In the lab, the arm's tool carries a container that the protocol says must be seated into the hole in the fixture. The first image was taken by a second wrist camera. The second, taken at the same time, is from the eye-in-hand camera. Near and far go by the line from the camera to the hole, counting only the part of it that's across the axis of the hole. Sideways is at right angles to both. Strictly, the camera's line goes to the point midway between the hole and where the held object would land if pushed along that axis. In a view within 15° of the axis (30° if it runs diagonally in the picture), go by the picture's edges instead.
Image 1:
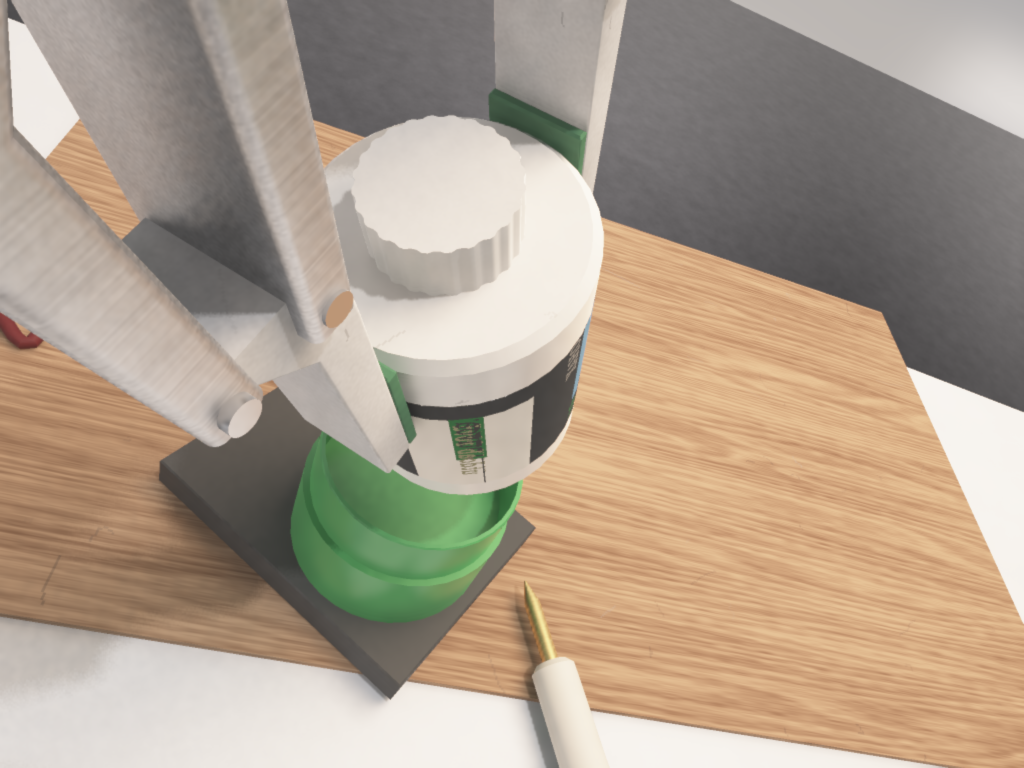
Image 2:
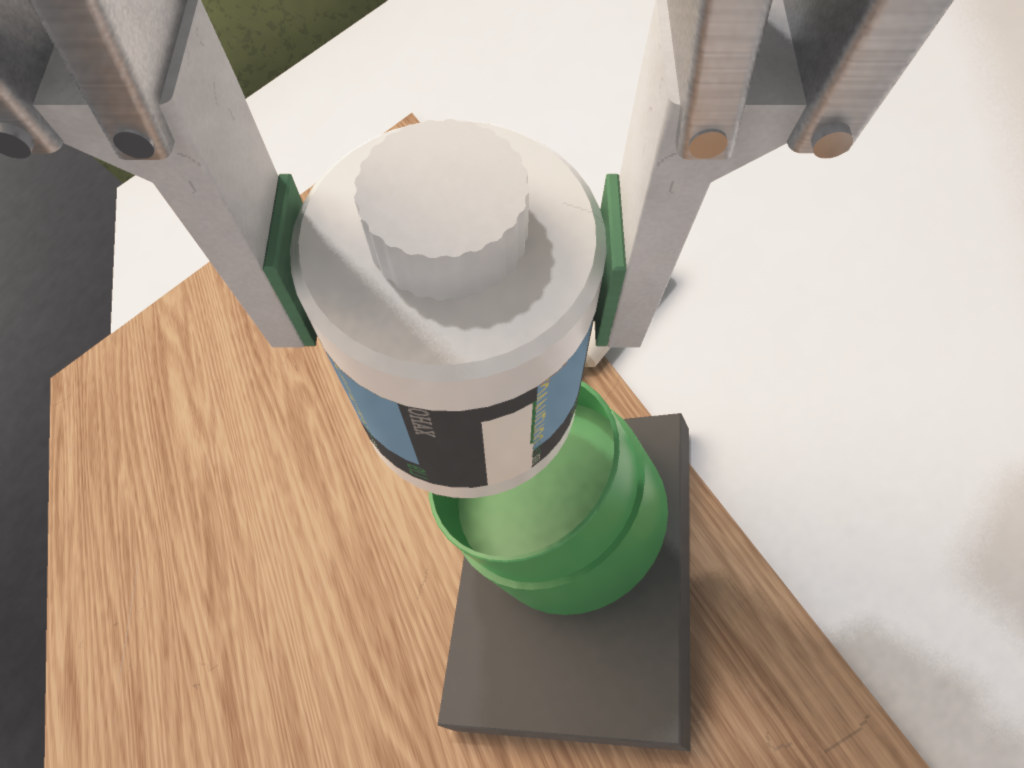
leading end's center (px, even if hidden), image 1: (467, 394)
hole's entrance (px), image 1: (426, 454)
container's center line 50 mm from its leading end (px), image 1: (453, 289)
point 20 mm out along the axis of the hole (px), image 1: (446, 413)
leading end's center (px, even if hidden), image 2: (469, 397)
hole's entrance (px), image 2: (518, 459)
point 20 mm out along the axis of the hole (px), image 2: (488, 427)
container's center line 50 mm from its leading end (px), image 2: (455, 293)
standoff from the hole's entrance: 31.3 mm
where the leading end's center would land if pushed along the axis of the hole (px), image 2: (518, 450)
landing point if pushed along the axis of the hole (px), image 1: (434, 460)

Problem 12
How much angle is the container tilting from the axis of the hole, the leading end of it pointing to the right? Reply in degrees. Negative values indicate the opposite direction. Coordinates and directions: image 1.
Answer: 14

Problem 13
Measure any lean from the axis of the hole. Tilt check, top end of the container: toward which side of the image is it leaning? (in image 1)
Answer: Left

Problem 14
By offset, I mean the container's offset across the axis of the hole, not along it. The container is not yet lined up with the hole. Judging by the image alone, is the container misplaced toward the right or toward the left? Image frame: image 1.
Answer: Toward the right

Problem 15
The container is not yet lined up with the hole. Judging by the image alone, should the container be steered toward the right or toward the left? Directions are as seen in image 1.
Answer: Toward the left

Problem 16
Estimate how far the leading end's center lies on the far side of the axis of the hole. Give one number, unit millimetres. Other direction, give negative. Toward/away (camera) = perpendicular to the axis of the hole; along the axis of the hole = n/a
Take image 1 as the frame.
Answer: -0.6

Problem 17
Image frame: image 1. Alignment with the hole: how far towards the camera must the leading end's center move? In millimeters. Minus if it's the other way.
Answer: -0.6

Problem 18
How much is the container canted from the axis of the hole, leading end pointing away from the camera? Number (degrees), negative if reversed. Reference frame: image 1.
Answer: 22

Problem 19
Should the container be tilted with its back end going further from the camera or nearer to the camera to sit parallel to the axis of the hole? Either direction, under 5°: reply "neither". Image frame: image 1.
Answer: further

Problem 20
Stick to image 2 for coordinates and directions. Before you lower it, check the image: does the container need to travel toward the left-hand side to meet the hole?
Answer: Yes
